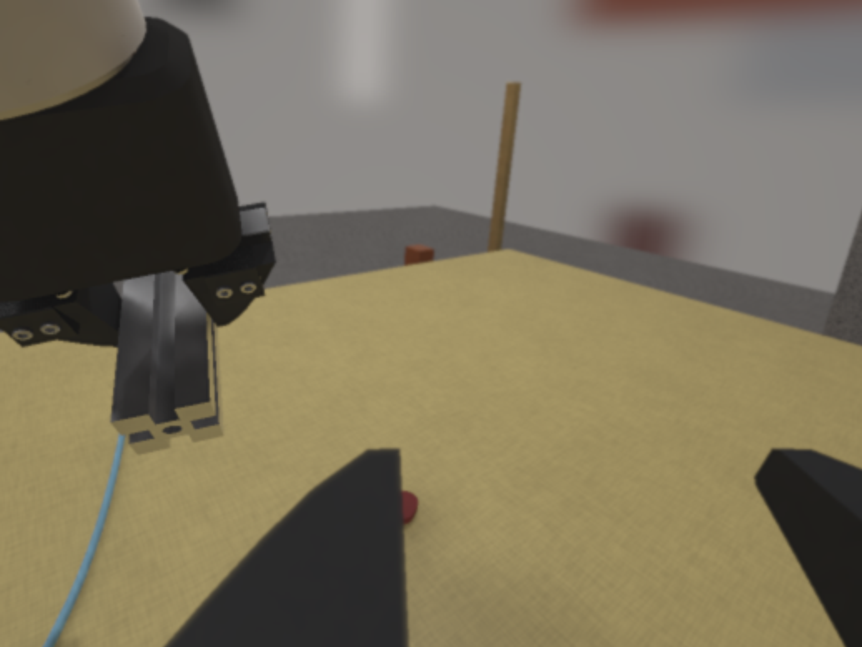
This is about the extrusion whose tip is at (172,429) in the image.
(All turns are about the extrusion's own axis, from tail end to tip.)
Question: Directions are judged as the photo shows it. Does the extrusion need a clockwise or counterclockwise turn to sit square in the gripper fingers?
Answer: counterclockwise

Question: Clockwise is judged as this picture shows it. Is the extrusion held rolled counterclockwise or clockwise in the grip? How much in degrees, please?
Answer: clockwise, 5°

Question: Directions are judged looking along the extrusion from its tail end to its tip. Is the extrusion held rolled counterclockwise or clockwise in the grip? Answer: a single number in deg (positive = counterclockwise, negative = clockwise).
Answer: 5
